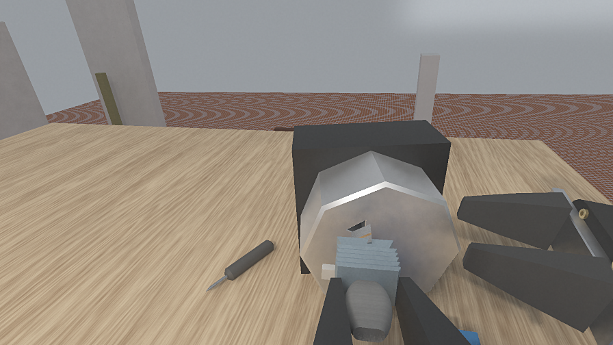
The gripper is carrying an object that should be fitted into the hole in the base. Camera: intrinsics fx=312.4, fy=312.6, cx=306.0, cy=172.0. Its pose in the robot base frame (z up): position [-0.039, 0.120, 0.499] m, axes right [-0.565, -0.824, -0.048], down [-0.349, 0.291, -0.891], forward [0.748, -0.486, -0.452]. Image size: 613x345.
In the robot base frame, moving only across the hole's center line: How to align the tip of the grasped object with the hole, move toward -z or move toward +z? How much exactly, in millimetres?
-z, 5.5 mm
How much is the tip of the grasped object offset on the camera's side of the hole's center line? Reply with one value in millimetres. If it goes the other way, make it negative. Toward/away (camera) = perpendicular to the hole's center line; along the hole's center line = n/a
+5.3
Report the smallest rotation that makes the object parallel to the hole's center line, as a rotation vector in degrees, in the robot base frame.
[-4, -6, 8]
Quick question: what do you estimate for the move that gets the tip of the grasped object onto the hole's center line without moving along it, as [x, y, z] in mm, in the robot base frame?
[0.2, 0.4, -5.5]
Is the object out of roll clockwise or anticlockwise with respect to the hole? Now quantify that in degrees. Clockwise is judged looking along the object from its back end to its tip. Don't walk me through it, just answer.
Clockwise, 2°
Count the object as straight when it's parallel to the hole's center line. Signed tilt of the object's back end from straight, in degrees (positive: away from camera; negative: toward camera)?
-9°
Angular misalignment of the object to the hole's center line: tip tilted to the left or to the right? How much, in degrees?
Right, 6°
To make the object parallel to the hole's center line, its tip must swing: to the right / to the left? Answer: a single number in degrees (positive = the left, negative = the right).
+6
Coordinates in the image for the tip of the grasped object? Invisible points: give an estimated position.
(363, 232)
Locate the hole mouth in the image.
(359, 229)
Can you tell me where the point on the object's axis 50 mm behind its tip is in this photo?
(368, 317)
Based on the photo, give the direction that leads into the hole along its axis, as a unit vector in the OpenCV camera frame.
[0.00, -0.45, 0.89]
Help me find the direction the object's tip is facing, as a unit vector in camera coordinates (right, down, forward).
[0.14, -0.34, 0.93]
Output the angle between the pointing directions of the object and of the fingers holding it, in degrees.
10°
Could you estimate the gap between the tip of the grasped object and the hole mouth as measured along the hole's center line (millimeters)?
9.6 mm
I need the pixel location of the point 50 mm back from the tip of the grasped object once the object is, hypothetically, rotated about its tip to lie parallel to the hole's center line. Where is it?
(389, 331)
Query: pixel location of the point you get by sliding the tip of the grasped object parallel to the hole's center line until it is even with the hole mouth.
(360, 220)
